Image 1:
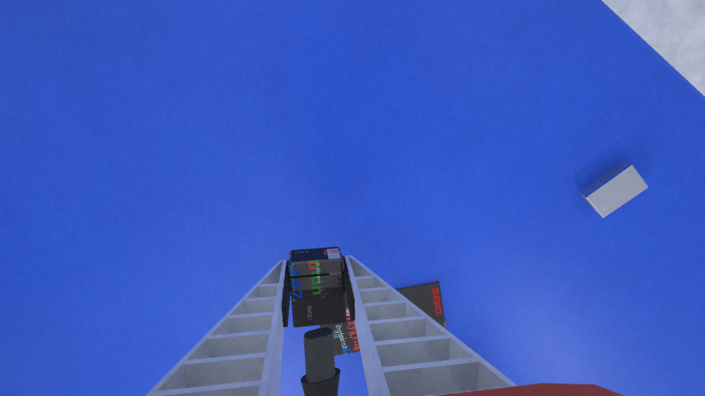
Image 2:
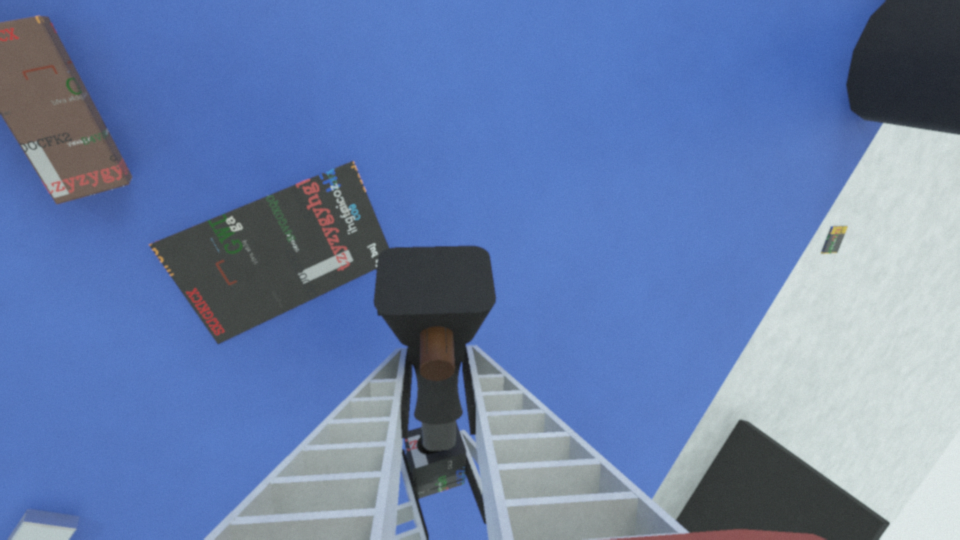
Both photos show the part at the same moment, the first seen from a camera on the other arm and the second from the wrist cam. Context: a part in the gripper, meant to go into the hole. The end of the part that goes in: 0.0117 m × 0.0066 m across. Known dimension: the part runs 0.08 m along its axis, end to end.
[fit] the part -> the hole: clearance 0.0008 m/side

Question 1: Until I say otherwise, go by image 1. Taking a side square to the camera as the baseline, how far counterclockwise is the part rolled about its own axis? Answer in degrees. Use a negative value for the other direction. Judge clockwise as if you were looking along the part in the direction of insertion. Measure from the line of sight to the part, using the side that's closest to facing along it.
-15
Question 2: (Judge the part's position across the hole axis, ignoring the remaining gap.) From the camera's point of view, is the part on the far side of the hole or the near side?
The near side
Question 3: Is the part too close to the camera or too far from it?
Too close
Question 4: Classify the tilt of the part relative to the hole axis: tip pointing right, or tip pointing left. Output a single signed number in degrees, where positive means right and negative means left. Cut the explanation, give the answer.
0
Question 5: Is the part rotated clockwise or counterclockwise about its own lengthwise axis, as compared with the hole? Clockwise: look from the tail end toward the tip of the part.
Clockwise
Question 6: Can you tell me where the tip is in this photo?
[318, 333]
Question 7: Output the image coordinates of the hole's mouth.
[319, 315]
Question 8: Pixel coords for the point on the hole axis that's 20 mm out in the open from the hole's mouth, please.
[321, 360]
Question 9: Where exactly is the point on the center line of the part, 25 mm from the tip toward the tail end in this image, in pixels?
[321, 389]
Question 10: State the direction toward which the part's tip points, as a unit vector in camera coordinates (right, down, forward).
[-0.04, -0.98, -0.20]
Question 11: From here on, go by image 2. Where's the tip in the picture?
[439, 442]
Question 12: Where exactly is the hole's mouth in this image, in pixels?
[434, 442]
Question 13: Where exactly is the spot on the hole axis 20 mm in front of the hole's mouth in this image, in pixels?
[433, 411]
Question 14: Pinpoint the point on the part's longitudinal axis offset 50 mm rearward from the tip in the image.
[436, 352]
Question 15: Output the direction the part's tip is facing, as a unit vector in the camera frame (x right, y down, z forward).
[-0.04, 0.74, 0.67]
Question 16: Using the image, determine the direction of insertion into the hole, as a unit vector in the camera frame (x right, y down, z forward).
[-0.04, 0.74, 0.67]
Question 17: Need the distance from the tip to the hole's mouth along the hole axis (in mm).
6 mm
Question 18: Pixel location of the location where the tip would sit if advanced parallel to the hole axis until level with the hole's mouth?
[439, 450]
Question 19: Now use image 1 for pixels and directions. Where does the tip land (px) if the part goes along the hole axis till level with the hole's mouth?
[317, 319]
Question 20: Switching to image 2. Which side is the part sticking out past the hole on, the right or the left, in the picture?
right
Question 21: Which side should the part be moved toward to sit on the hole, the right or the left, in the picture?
left
